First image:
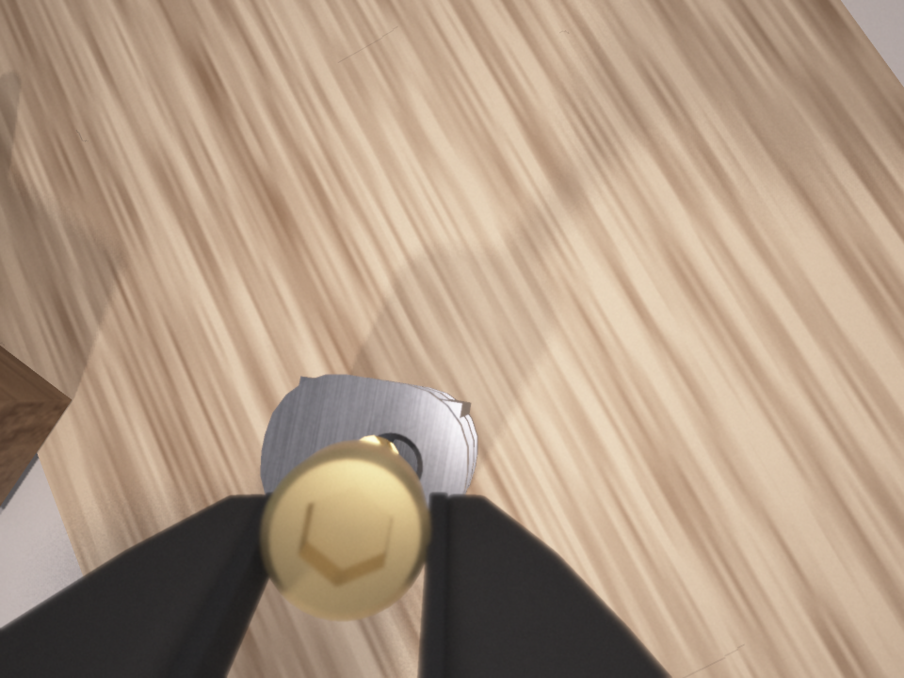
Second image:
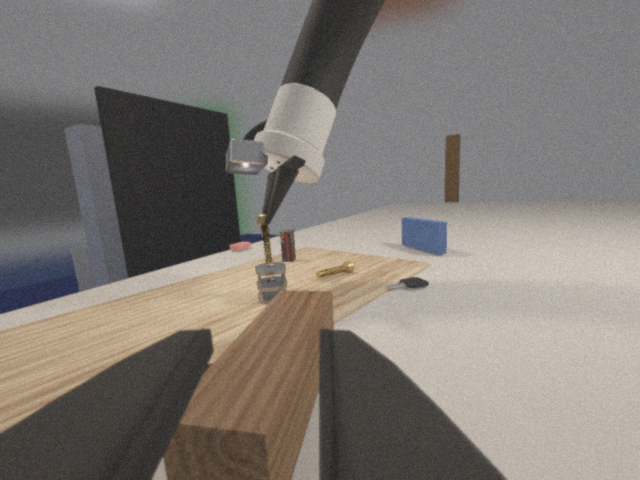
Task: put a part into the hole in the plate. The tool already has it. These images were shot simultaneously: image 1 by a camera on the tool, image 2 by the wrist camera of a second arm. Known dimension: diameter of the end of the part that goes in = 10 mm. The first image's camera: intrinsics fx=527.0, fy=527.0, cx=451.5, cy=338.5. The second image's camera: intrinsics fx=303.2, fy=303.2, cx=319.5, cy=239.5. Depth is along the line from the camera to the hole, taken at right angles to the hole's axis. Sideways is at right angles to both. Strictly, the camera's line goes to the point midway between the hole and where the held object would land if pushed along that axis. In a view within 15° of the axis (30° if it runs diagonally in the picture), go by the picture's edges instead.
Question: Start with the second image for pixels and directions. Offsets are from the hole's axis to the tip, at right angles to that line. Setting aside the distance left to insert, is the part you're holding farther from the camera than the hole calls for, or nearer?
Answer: Nearer

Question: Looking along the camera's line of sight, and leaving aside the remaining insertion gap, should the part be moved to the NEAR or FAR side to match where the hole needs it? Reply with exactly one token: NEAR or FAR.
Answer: FAR

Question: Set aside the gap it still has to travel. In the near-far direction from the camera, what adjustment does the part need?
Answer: Move it farther from the camera.

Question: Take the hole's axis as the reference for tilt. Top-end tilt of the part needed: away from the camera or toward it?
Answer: The top end needs tilting 12° toward the camera.

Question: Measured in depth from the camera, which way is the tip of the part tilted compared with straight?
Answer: Toward the camera

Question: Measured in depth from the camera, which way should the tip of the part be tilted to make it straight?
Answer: Away from the camera

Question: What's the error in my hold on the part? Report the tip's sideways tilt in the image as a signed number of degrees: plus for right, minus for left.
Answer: 2°

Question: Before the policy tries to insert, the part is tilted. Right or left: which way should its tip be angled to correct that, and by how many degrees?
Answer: Left, 2 degrees

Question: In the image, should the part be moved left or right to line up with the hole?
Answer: Right

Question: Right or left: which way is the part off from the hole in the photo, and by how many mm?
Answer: Left, 1 mm
